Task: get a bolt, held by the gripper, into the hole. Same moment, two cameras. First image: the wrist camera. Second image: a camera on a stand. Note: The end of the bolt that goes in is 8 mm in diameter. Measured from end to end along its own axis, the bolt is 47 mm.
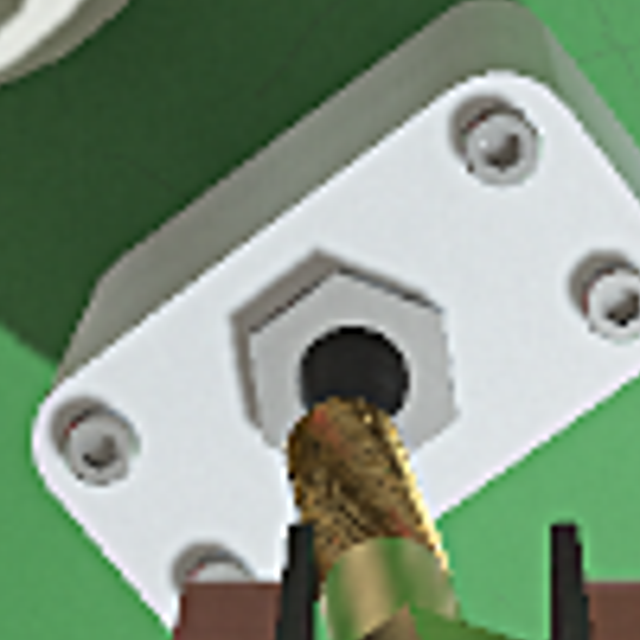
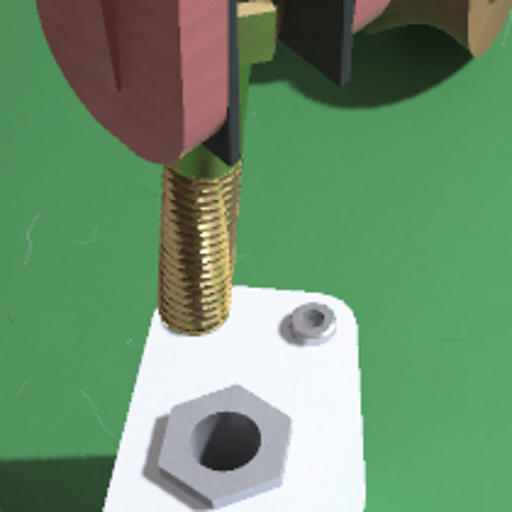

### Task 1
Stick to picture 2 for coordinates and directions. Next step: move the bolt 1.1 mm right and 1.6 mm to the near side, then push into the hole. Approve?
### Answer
Not yet. Swing the bolt's tail end 8.5 degrees left, pivoting on its leading end. Then make that move, and slide it straight in.
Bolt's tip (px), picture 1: (342, 451)
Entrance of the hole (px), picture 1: (352, 380)
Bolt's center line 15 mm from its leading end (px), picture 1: (369, 540)
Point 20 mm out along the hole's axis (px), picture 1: (344, 465)
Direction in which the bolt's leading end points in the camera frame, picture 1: [-0.14, -0.45, 0.88]
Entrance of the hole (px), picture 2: (225, 440)
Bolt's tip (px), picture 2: (193, 310)
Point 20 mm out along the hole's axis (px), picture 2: (208, 337)
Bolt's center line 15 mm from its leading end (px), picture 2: (199, 213)
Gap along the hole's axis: 23.1 mm
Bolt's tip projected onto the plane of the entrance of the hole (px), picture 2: (213, 431)
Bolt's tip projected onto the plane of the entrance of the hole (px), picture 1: (352, 354)
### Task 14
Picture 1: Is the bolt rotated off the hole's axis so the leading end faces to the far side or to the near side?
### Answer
Near side
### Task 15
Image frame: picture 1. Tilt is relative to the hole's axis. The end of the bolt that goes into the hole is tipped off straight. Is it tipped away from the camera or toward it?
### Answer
toward
